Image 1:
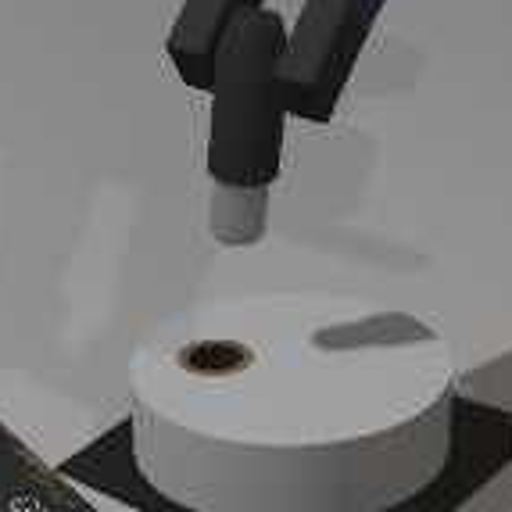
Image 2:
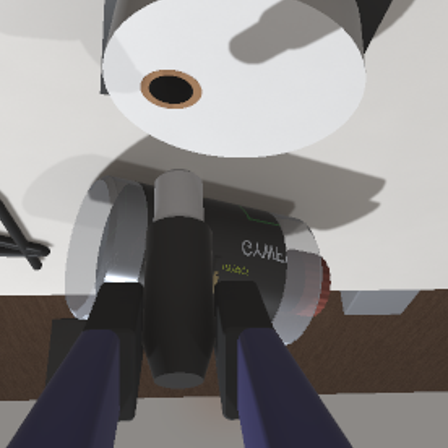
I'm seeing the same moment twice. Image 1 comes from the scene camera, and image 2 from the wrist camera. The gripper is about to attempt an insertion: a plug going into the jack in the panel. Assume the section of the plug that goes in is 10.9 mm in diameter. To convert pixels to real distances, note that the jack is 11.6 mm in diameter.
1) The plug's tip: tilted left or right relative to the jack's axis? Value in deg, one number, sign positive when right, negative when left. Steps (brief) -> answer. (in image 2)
Tip at (178, 178)
30 mm back along its center line: (178, 305)
If it were straight, that would be at (163, 306)
The difference has a component of 15.2 px right
At about 5.02 px/mm, that's 15.2 / 5.02 = 3.0 mm
Its tail end leans asin(3.0 / 30) = 6° that way, so its tip points left
Answer: -6
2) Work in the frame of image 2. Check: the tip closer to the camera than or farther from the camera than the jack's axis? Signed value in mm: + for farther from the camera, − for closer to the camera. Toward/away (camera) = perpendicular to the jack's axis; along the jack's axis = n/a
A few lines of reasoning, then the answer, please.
Image 2: tip at (178, 178), jack at (171, 89)
Image 1: tip at (236, 237), jack at (215, 357)
Let g be the gap along the axis, d the offset away from image 2's camera, and s the offset to the right in image 2
s ≈ 4.6 mm
In image 2 it looks 19.7 mm out along the axis: 0.78 g + 0.62 d - 0.01 s = 19.7
In image 1 it looks 23.2 mm out along the axis: 0.89 g - 0.39 d - 0.25 s = 23.2
Solving: g = 26.6 mm, d = -1.7 mm
Answer: -1.7
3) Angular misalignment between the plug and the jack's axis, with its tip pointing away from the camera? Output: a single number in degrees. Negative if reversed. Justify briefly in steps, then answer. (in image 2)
If it were straight, the plug would be seen about 59° from end-on
It's seen about 56° from end-on
Its tail end leans 59 - 56 = 3° closer to the camera, so its tip points farther from the camera
Answer: 3
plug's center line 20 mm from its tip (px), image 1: (245, 141)
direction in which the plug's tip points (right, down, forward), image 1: [-0.08, 0.78, 0.63]
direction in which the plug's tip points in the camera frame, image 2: [-0.02, -0.75, 0.66]
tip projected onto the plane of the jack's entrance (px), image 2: (189, 88)
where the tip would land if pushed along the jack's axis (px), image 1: (238, 359)
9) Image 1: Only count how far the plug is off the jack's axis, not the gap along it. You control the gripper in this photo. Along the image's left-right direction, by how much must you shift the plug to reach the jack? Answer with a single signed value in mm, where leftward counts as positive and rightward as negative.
+4.9 mm
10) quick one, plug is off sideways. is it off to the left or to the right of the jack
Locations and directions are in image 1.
to the right
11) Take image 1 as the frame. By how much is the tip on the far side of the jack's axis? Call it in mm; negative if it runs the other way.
-1.0
